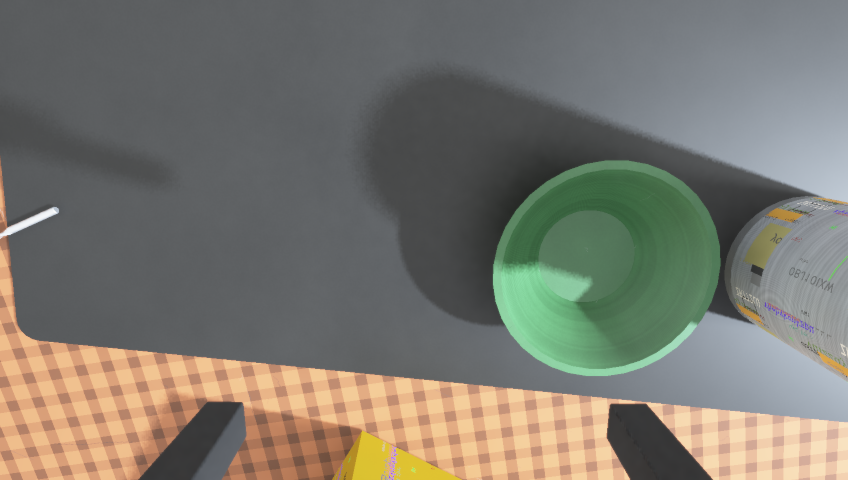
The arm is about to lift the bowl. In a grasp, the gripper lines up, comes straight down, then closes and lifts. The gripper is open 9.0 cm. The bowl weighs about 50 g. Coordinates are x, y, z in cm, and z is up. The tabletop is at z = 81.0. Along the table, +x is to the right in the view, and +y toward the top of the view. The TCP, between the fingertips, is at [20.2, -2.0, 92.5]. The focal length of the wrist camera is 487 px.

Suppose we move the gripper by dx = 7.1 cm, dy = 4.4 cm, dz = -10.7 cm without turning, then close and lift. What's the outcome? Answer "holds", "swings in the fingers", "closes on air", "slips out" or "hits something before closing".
slips out

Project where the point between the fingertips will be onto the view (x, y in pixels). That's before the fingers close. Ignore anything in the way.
[588, 187]

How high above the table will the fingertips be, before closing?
0.8 cm

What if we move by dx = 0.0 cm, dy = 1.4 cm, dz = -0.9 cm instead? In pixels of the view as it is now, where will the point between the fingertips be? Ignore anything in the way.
[426, 351]

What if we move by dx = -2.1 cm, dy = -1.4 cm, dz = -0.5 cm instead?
[346, 456]

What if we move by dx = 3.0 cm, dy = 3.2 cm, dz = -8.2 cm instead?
[501, 225]

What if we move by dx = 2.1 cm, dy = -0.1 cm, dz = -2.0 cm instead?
[499, 383]
